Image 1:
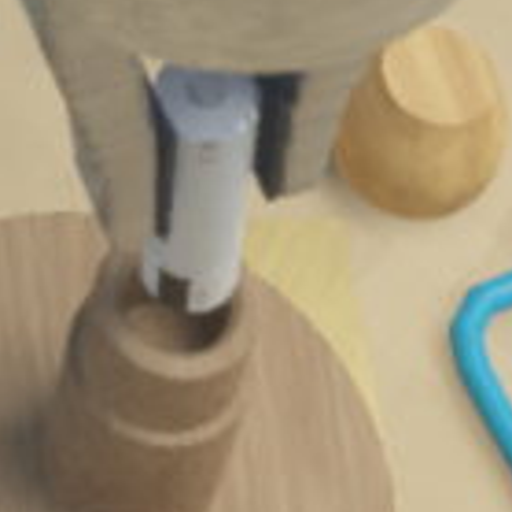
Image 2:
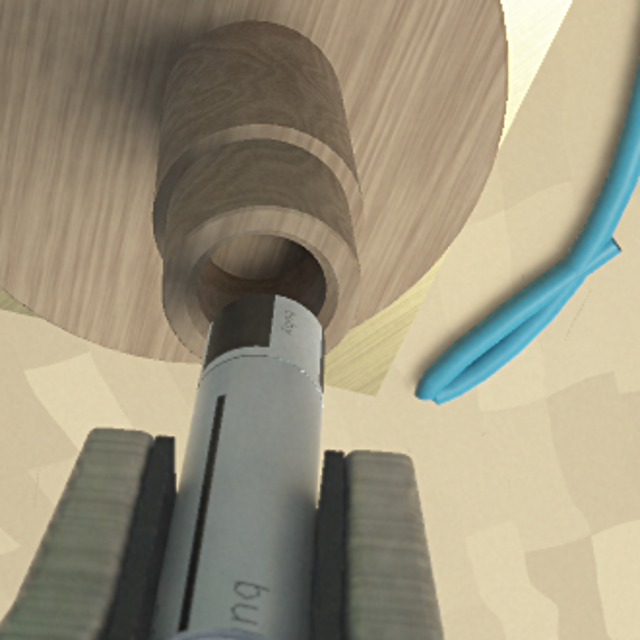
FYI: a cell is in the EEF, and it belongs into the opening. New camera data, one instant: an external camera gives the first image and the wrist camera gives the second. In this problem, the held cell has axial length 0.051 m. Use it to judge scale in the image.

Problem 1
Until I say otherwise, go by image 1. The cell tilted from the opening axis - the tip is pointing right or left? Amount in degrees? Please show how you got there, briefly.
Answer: Tip at (189, 268)
50 mm back along its center line: (206, 92)
If it were straight, that would be at (242, 83)
The difference has a component of 32.0 px left
At about 7.56 px/mm, that's 32.0 / 7.56 = 4.2 mm
Its rear end leans asin(4.2 / 50) = 5° that way, so its tip points right
So: right, 5°

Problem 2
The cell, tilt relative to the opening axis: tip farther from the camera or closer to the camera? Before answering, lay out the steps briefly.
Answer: If it were straight, the cell would be seen about 30° from end-on
It's seen about 27° from end-on
Its rear end leans 30 - 27 = 3° closer to the camera, so its tip points farther from the camera
So: farther
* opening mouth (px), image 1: (177, 298)
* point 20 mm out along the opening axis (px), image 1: (197, 231)
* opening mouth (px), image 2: (262, 297)
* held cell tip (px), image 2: (266, 342)
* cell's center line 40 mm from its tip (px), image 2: (235, 595)
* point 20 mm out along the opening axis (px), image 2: (266, 397)
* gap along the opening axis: 9.4 mm
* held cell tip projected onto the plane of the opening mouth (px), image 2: (264, 298)
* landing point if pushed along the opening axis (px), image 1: (180, 299)
